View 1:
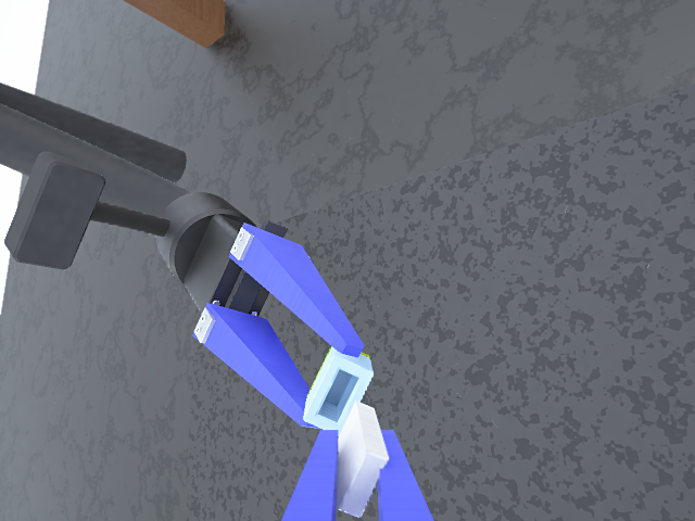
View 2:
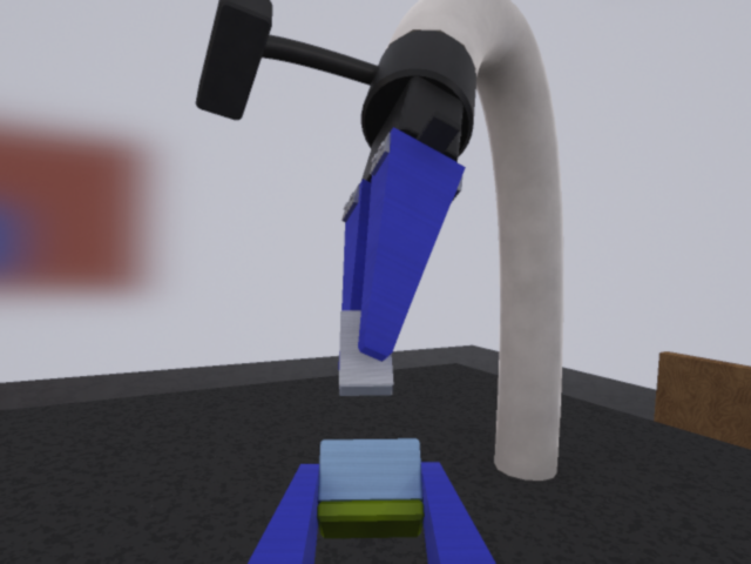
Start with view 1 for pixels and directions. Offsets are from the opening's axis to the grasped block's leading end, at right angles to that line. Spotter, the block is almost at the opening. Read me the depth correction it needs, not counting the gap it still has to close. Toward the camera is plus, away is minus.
+2 mm

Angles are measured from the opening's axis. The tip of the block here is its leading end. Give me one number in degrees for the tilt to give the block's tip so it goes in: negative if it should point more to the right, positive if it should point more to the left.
-2°

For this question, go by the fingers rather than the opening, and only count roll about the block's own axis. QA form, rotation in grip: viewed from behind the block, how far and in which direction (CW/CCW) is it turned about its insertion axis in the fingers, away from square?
25° CW

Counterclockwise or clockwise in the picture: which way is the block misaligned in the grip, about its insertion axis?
clockwise

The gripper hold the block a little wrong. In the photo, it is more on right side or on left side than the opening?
Right side

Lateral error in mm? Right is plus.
5 mm
